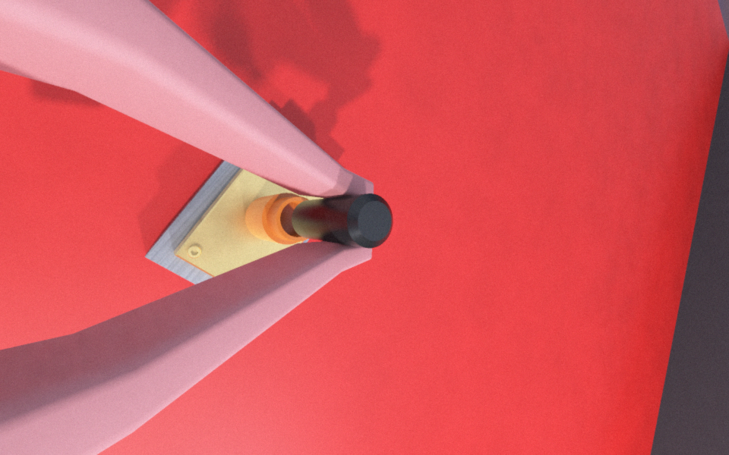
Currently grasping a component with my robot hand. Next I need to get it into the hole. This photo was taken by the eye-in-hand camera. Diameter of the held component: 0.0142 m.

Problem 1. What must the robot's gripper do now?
It's lined up and straight, so push it straight in.

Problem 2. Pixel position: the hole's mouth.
x=298, y=219

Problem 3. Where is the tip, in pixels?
x=308, y=219

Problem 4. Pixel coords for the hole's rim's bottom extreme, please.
x=297, y=237

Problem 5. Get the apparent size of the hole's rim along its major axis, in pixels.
36 px

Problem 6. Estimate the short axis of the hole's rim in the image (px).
34 px

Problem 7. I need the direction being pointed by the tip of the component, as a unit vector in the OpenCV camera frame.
[-0.53, -0.03, 0.85]

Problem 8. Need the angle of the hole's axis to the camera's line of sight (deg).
21°

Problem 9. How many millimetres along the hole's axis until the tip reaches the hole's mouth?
10.6 mm

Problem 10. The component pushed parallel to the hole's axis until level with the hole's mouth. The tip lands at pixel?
x=298, y=219

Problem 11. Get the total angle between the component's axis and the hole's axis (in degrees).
1°
